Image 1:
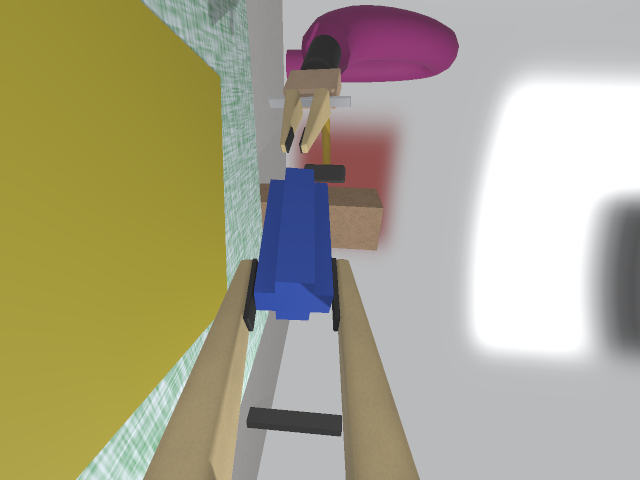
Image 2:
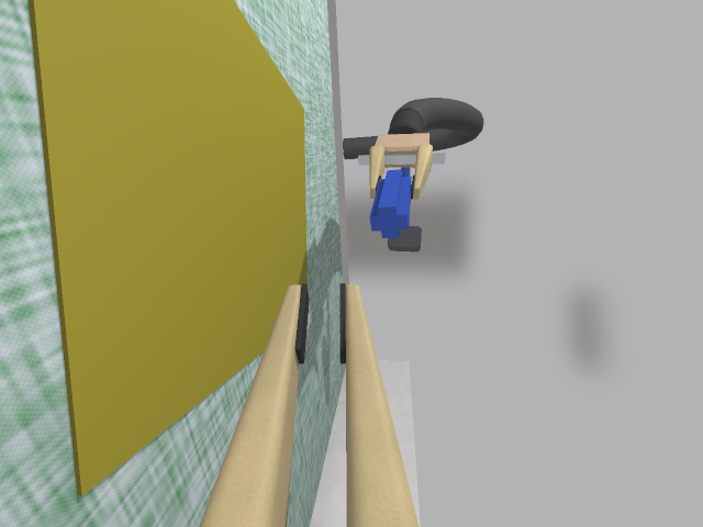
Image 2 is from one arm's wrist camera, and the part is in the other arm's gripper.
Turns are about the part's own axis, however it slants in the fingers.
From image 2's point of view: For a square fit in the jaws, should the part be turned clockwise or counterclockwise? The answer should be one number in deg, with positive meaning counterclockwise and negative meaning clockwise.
-5

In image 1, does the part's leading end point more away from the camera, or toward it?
away

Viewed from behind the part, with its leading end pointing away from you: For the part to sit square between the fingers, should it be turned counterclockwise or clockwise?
counterclockwise

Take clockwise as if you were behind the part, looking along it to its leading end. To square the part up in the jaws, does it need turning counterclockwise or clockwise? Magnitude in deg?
counterclockwise, 5°

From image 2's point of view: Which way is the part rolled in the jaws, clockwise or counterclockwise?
counterclockwise
